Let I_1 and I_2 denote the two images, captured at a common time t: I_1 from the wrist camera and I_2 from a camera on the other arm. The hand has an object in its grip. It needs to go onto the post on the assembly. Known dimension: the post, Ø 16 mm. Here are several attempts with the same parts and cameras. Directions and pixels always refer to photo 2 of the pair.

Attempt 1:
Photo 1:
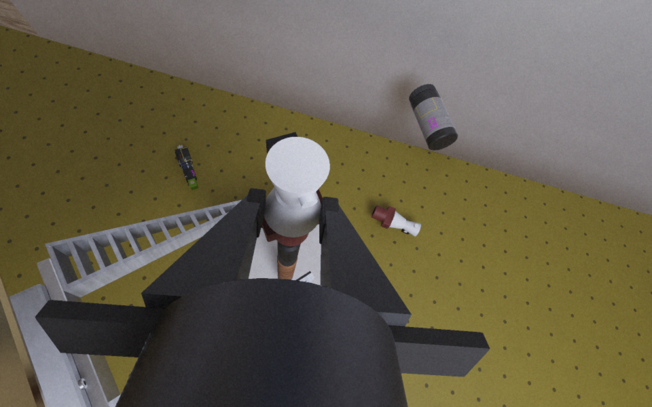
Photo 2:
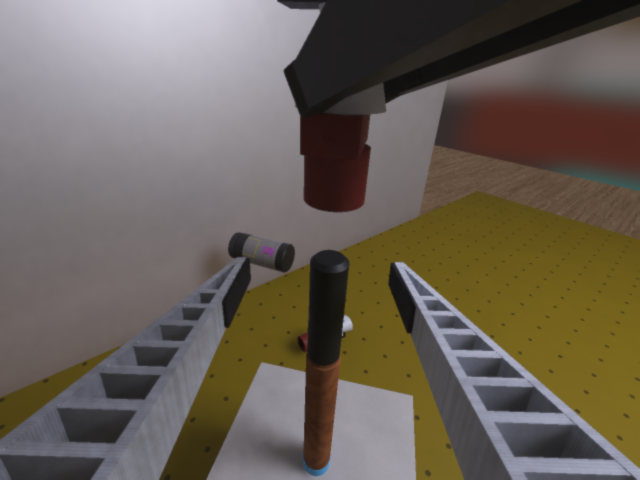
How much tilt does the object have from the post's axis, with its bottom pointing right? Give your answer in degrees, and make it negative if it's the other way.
0

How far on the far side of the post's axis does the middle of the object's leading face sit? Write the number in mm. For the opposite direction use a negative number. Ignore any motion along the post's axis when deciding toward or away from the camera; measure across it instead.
0.0

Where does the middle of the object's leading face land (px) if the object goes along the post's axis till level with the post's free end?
[330, 257]

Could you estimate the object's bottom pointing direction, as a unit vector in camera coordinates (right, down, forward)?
[-0.04, 0.87, 0.49]

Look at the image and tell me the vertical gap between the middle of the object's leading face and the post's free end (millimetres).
24.7

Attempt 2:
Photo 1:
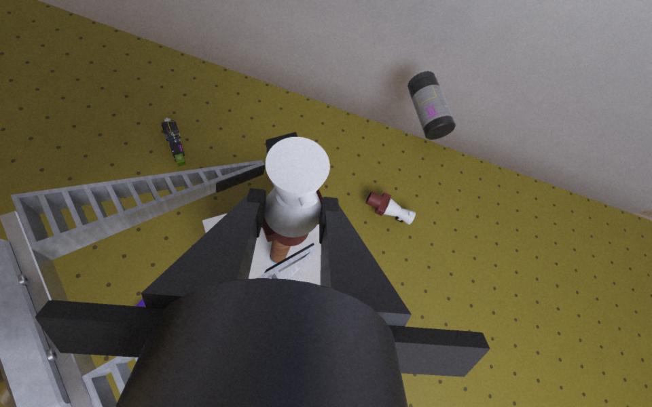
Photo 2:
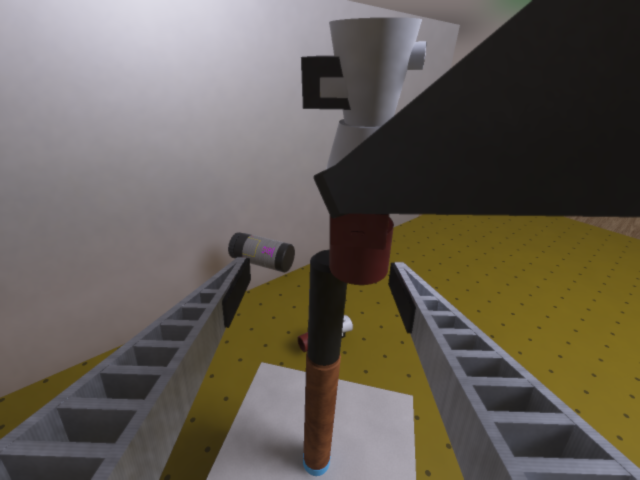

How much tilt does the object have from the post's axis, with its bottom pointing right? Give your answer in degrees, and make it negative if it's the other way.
+3

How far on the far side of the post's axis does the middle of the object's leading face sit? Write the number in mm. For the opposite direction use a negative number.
-6.1

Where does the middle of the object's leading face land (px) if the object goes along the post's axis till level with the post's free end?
[358, 268]

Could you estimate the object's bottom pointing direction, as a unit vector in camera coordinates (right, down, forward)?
[0.01, 0.85, 0.52]

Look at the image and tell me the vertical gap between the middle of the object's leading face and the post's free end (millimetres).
0.8

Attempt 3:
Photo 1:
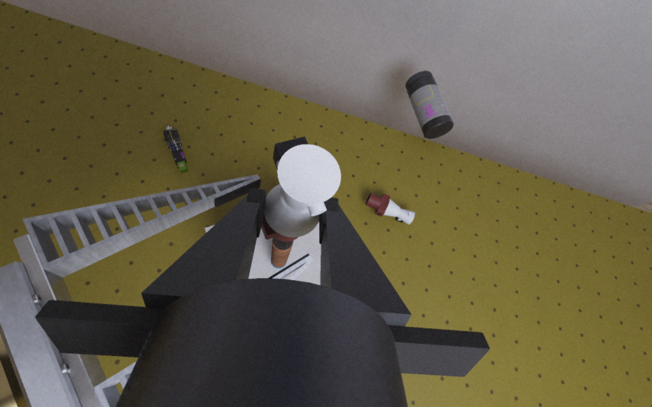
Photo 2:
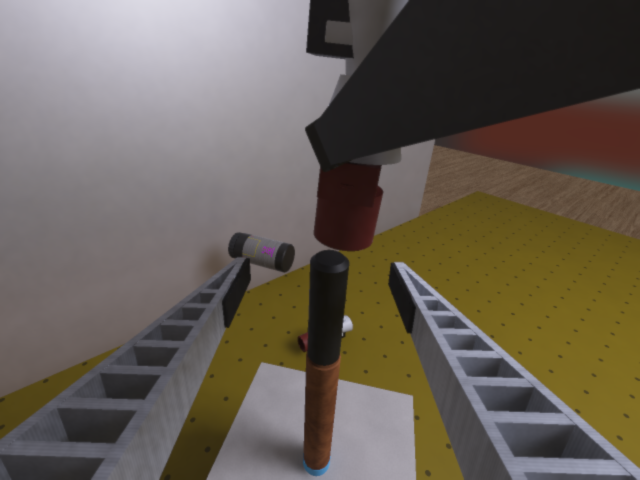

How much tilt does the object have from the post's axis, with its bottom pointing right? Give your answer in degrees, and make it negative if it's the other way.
-4

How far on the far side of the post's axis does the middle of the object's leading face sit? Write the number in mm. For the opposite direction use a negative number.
-3.8

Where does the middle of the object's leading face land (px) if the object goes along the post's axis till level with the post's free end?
[340, 263]

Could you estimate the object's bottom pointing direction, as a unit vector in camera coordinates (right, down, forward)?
[-0.11, 0.87, 0.47]

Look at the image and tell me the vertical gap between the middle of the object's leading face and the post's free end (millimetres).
12.1

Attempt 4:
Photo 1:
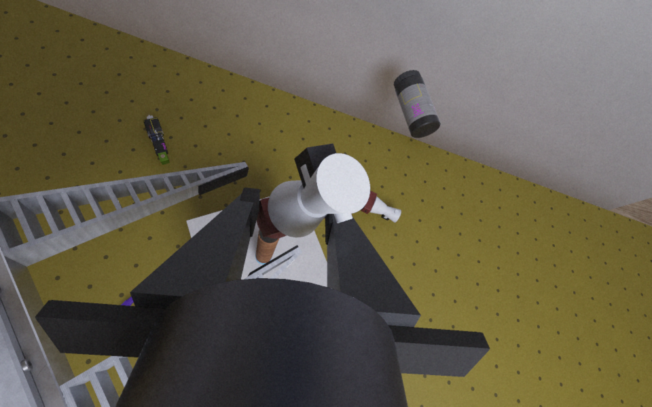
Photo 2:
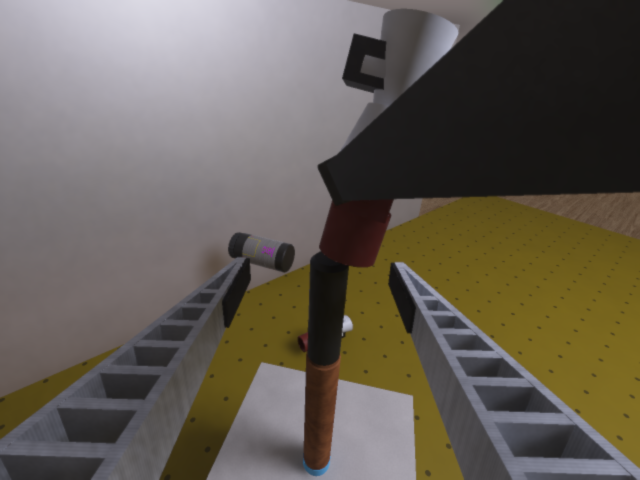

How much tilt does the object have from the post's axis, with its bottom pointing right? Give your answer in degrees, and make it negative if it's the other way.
-12

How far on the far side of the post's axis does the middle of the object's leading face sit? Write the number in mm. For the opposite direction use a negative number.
-4.1

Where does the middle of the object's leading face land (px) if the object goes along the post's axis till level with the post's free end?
[345, 264]

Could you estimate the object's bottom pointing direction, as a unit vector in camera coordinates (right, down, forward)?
[-0.26, 0.91, 0.33]

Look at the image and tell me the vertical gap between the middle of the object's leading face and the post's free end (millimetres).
4.7
